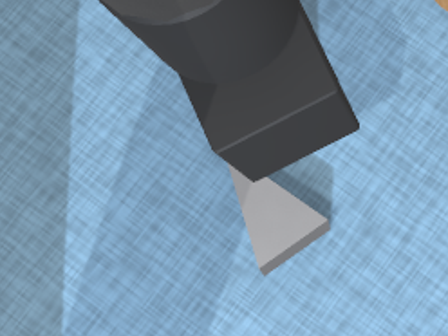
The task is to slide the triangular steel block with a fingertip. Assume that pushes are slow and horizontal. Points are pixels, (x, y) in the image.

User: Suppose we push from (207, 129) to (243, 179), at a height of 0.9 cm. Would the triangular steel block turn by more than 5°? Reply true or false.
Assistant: false
